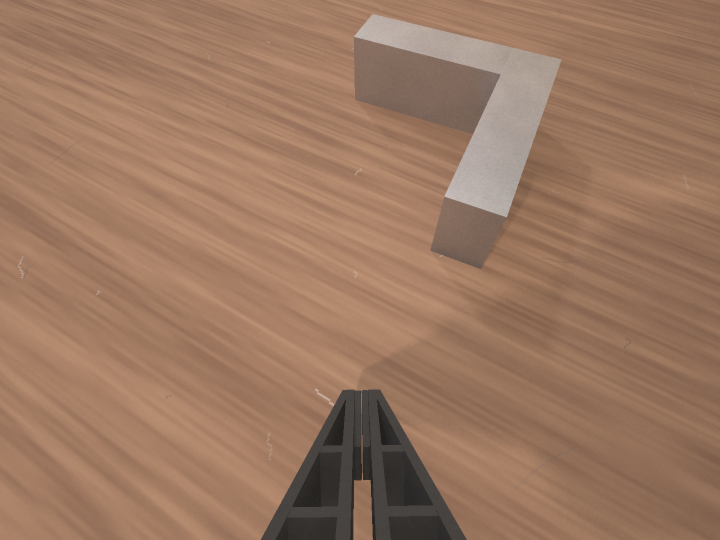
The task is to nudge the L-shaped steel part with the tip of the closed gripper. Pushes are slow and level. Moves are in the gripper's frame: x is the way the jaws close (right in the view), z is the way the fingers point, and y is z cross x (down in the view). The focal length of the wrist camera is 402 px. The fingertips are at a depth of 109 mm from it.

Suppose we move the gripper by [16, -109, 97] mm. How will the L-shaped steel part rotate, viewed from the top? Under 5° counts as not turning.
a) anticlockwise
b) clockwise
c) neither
b
